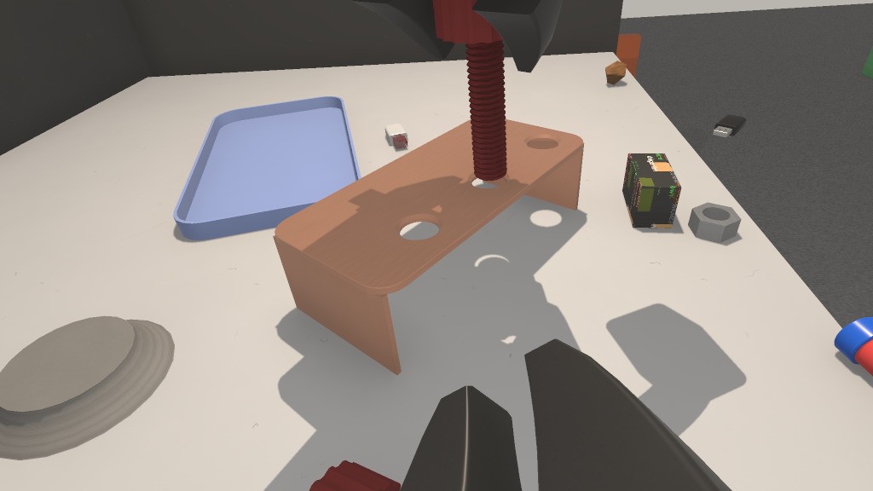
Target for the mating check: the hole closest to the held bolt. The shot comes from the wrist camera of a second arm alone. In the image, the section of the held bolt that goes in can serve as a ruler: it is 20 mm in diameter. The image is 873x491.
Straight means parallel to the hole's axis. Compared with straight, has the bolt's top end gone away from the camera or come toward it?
Toward
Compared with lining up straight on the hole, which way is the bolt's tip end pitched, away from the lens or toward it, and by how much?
Away from the lens, 2°
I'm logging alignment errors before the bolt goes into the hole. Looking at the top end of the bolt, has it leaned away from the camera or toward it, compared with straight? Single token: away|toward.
toward
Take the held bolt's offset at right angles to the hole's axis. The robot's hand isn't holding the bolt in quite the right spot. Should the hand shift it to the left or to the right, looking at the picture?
It should shift it to the left.
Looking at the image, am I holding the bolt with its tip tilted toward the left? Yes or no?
No
